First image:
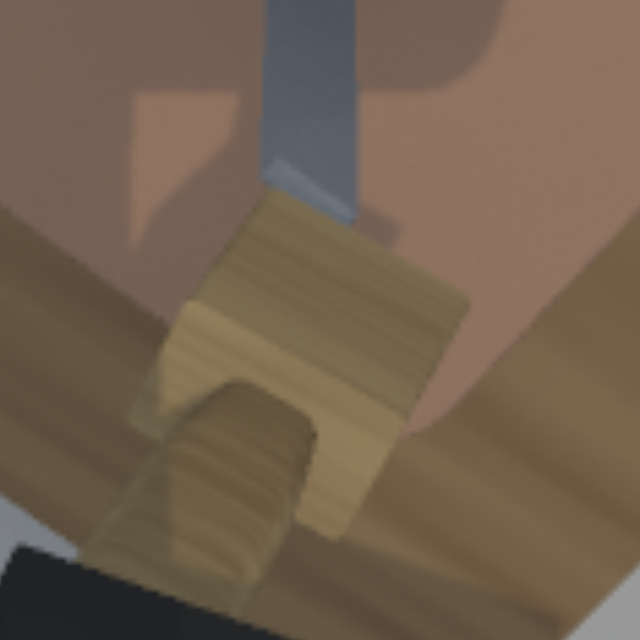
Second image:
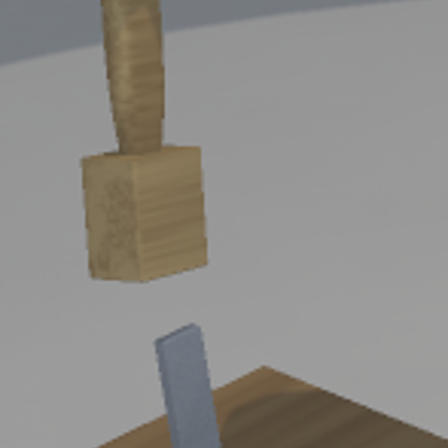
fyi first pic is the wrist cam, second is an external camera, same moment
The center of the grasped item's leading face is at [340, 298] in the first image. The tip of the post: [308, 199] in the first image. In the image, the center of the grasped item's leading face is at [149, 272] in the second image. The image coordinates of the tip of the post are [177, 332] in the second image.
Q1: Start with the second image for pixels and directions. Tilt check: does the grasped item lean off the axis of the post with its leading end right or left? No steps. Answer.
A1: left

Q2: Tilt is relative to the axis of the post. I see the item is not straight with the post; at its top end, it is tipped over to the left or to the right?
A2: It is tipped to the right.

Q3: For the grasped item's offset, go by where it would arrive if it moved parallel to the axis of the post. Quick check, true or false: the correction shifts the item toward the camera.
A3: False

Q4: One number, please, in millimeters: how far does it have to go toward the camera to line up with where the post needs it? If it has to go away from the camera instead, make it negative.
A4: -1 mm

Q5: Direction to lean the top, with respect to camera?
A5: Toward the camera.

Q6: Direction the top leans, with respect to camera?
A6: Away from the camera.

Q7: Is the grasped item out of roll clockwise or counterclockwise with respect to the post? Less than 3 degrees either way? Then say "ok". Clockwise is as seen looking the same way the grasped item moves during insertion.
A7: counterclockwise

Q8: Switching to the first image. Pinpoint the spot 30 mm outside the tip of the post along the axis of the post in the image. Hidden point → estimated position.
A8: [306, 421]

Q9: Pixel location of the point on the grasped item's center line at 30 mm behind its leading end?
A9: [198, 525]

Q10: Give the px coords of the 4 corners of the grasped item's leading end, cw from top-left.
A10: [270, 181], [475, 296], [409, 414], [208, 301]

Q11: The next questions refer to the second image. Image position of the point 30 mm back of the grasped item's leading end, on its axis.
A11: [134, 60]

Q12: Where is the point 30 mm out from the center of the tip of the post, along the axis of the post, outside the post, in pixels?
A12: [144, 140]

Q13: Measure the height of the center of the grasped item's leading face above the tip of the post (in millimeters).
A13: 11 mm

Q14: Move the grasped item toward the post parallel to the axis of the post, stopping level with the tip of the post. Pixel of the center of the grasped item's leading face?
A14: [161, 338]

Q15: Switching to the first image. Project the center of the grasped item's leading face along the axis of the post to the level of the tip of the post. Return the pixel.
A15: [340, 225]
